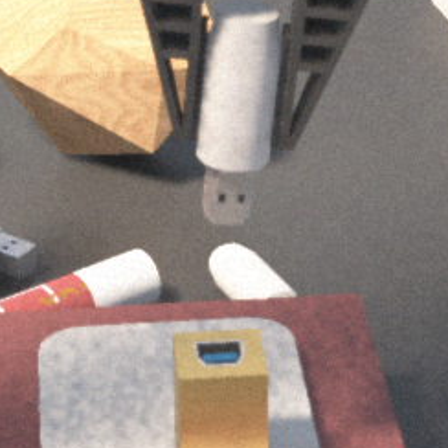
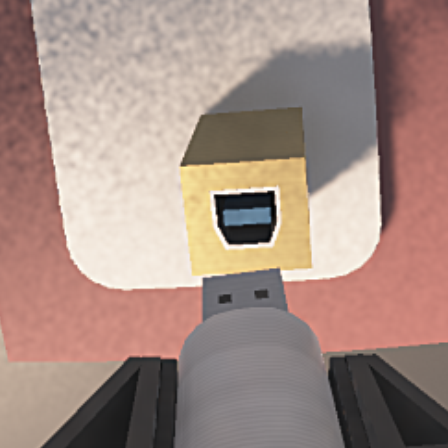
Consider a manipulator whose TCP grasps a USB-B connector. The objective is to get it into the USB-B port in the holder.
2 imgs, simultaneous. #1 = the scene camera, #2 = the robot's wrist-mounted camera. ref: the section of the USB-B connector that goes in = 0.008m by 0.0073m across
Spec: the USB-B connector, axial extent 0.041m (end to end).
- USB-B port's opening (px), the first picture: [219, 353]
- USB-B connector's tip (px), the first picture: [226, 215]
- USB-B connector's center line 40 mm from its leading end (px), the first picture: [247, 13]
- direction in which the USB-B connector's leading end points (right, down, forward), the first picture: [-0.13, 0.83, 0.54]
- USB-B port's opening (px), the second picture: [246, 218]
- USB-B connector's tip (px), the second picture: [245, 302]
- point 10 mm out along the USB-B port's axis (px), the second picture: [242, 247]
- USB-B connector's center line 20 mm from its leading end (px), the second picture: [255, 412]
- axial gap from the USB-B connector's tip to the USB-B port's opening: 28.9 mm
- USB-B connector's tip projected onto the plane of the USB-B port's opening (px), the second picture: [256, 206]
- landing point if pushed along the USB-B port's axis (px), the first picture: [226, 347]

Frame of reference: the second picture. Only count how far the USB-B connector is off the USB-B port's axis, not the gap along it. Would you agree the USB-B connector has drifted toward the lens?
Yes

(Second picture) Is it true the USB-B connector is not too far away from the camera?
Yes

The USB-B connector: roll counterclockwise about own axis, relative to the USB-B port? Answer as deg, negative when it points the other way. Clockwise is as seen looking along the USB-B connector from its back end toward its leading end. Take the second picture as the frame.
2

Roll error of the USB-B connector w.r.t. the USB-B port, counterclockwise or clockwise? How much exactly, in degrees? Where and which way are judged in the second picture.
counterclockwise, 2°

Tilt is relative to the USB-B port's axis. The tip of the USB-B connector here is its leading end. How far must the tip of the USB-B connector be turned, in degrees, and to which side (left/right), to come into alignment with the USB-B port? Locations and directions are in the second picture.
6 degrees, right

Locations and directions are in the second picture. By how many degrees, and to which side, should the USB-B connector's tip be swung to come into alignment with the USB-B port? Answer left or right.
6 degrees, right
